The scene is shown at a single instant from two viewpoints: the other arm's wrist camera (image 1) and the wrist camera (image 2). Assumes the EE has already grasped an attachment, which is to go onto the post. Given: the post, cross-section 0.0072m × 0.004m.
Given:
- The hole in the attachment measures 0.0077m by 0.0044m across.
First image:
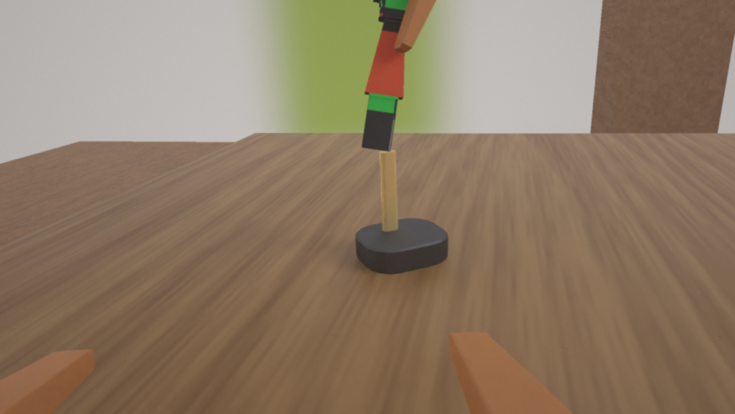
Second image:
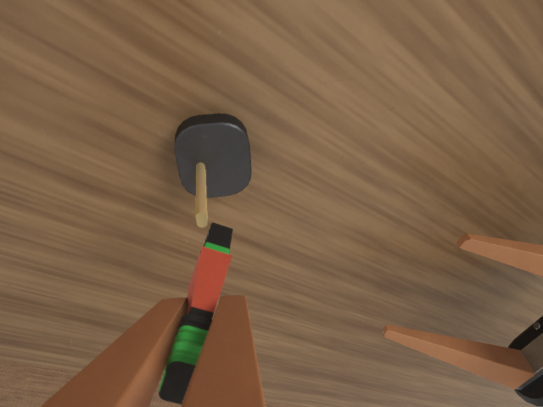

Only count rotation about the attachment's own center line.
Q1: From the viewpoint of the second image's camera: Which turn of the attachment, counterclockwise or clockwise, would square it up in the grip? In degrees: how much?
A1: 23° counterclockwise
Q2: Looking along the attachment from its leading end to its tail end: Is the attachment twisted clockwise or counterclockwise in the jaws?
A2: counterclockwise
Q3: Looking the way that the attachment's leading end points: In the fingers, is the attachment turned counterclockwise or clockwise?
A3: clockwise
